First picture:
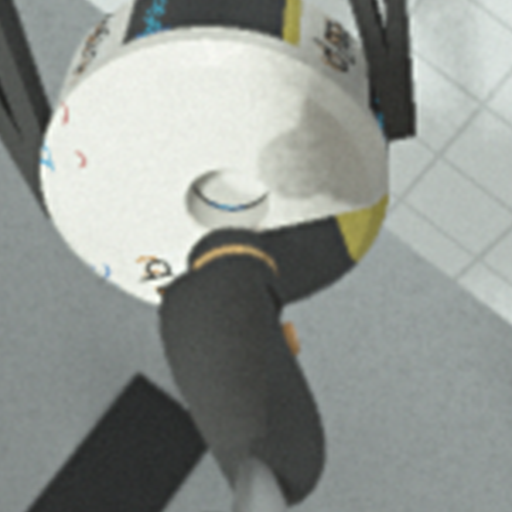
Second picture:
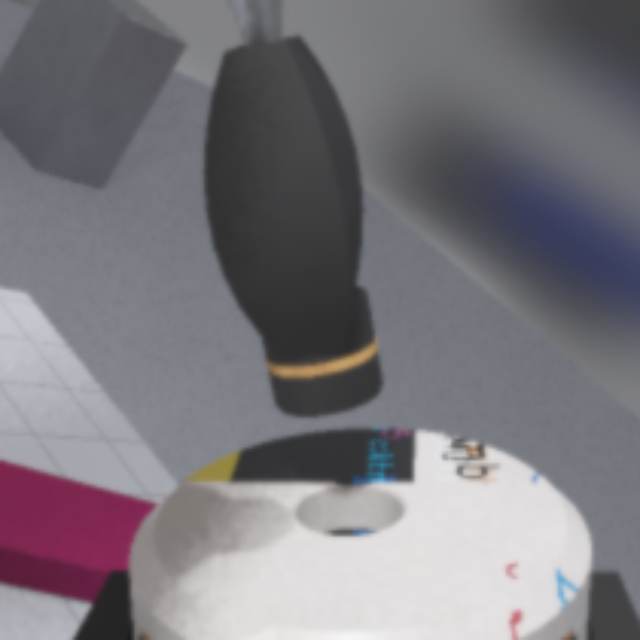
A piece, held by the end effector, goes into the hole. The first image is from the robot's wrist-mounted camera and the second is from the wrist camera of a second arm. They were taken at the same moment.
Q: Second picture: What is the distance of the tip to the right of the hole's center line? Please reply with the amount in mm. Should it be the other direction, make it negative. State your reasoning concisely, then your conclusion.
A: Tip at (330, 396), hole at (349, 507)
Gap along the axis ≈ 11.2 mm
Pushed straight in, it lands at (332, 512)
Its miss has a component of 17.5 px to the left
Scale that way ≈ 11.09 px/mm
Offset = 17.5 / 11.09 = 1.6 mm
Answer: -1.6

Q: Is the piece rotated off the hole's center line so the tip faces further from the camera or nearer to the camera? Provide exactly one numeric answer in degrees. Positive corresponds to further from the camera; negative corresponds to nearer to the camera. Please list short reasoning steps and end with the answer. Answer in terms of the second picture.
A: If it were straight, the piece would be seen about 67° from end-on
It's seen about 70° from end-on
Its back end leans 70 - 67 = 3° further from the camera, so its tip points nearer to the camera
Answer: -3
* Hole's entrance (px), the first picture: (227, 204)
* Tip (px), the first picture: (229, 258)
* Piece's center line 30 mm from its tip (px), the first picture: (257, 471)
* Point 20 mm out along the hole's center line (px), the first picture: (212, 323)
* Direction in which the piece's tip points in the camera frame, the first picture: [-0.17, -0.57, 0.81]
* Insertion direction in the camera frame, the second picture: [0.00, 0.97, 0.26]
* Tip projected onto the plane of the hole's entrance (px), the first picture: (237, 195)

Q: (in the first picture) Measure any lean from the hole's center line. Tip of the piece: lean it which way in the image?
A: Right

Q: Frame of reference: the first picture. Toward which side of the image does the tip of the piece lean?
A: Left

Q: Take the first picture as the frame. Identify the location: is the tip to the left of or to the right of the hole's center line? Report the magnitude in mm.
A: Right, 1.0 mm

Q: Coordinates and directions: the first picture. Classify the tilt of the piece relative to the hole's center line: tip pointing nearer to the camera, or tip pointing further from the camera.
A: Further

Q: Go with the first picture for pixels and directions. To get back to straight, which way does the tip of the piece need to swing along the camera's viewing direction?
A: Toward the camera
